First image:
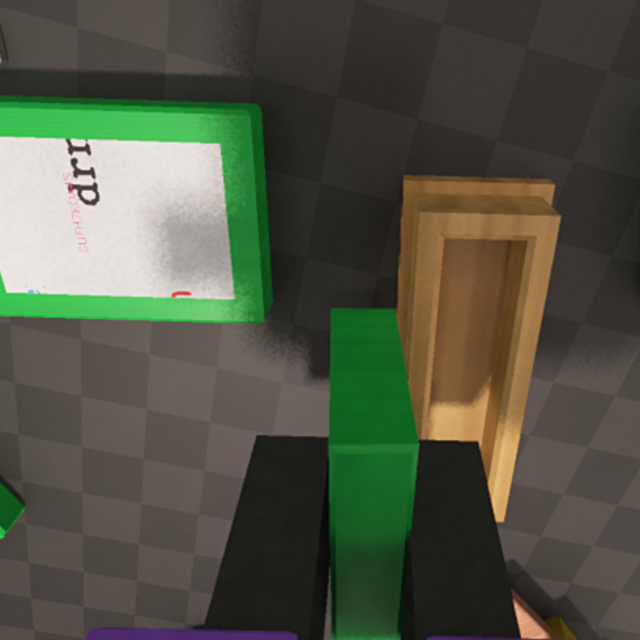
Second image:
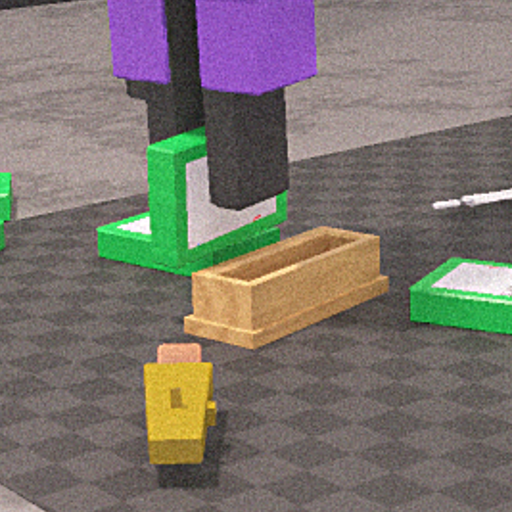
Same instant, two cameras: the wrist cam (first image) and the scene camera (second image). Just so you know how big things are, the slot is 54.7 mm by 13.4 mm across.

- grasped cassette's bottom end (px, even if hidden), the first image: (360, 433)
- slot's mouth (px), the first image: (468, 390)
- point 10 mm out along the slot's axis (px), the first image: (475, 420)
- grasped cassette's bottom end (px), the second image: (220, 242)
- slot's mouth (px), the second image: (288, 254)
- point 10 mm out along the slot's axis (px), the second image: (288, 222)
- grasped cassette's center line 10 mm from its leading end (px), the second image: (220, 210)
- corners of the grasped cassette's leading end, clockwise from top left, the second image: (154, 262), (261, 216), (283, 222), (177, 269)
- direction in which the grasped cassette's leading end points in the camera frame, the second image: [0.03, 0.94, 0.34]
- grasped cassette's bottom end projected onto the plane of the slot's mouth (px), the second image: (221, 250)
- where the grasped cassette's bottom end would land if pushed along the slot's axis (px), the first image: (360, 425)
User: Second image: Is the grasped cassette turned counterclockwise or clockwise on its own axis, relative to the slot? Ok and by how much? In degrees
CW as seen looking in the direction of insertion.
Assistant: 0 degrees
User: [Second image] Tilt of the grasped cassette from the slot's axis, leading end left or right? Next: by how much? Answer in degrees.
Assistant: 0 degrees
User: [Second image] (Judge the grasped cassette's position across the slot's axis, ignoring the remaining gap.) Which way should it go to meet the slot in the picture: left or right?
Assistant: Right
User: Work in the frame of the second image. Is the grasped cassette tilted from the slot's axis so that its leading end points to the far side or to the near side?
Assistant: far side
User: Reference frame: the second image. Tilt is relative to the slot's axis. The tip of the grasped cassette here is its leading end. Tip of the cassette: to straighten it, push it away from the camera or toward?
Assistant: Toward
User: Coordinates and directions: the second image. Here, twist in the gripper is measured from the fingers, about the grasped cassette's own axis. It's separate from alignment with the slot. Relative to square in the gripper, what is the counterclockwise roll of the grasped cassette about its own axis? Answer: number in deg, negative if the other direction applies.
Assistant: 0
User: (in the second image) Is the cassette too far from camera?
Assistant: Yes
